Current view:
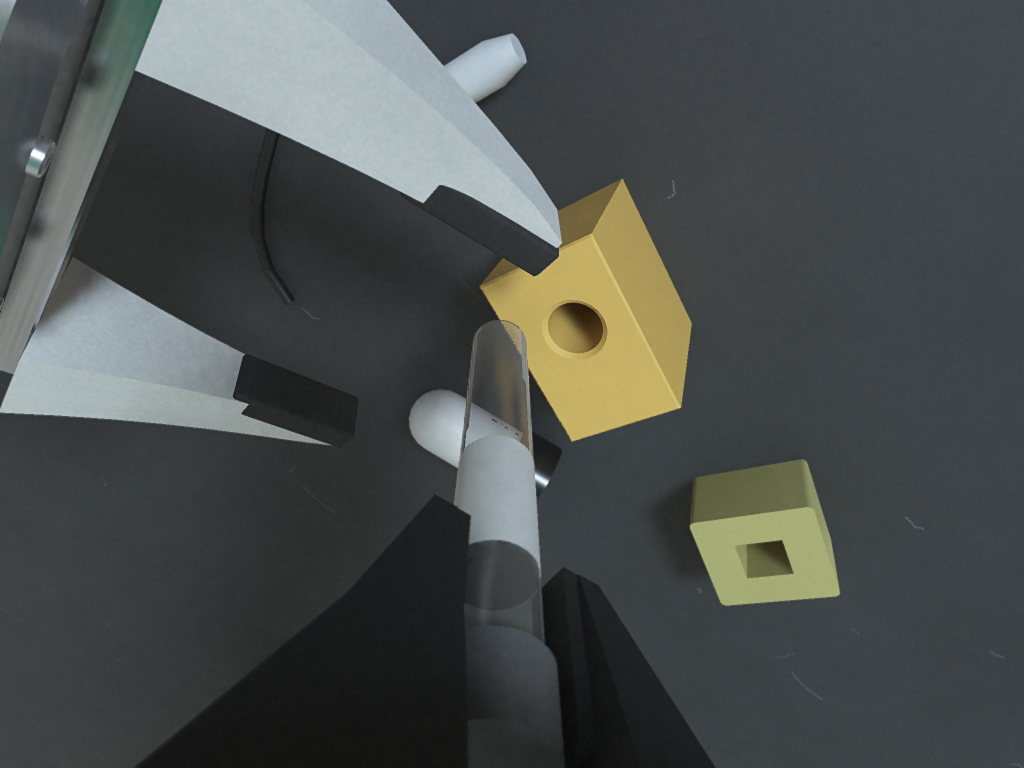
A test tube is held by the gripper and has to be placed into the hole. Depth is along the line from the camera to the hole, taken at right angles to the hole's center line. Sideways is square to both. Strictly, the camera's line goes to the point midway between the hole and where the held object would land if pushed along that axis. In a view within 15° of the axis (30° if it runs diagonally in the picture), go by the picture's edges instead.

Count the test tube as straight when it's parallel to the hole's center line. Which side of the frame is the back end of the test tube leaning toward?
Right

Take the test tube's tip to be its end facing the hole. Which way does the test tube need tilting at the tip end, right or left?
Right

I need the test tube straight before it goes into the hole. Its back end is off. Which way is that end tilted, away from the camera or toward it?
Toward the camera.

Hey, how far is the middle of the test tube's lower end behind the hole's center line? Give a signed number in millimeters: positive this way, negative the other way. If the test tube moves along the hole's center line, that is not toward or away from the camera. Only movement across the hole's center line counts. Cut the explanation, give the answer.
7.6

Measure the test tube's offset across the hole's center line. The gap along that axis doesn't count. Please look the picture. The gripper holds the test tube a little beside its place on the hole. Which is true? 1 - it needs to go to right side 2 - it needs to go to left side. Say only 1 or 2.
1

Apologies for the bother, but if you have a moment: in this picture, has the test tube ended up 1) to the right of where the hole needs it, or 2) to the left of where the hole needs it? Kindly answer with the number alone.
2
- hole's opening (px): (574, 330)
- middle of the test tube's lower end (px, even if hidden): (499, 343)
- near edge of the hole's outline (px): (587, 308)
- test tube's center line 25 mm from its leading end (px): (498, 399)
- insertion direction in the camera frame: [0.28, -0.51, 0.82]
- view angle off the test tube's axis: 24.5°
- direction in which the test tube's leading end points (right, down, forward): [0.00, -0.47, 0.88]
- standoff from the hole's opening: 7.2 mm
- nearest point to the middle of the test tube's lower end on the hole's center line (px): (567, 345)
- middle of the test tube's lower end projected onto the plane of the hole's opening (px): (509, 328)
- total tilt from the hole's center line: 16.8°
